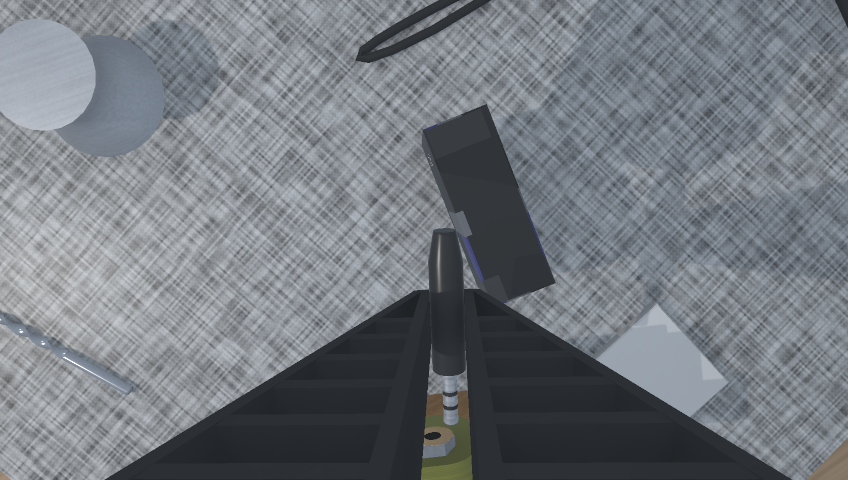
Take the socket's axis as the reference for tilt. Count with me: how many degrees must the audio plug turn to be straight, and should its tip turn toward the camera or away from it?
8 degrees, toward the camera.

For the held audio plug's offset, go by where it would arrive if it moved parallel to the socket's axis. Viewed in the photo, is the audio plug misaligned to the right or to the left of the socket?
Right

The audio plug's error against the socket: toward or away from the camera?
Away

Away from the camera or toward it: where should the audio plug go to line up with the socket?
Toward it

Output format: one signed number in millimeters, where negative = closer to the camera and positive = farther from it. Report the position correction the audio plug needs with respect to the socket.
-5

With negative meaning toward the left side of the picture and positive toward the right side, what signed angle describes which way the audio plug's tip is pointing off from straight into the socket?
-4°

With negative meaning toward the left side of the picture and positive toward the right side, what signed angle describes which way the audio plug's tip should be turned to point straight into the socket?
+4°

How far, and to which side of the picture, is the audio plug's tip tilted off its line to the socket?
4° to the left
